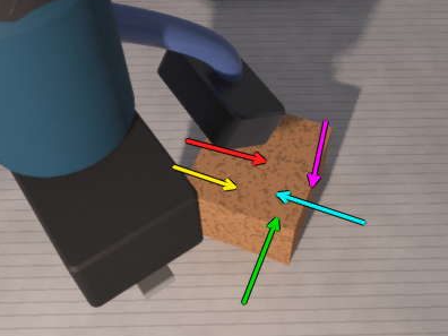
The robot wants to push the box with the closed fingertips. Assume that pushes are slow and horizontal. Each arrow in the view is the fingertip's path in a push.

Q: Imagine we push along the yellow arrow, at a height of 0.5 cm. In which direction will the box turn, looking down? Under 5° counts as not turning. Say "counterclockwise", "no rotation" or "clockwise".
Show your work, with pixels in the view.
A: The push goes from (174, 167) to (234, 187).
In the view, it goes mostly right.
The center of mass is at (258, 179). Projected to the push's height, it's at (257, 194).
The push's line passes through the center of mass.
Pushing right, through the center of mass, slides it with almost no turn.
Answer: no rotation
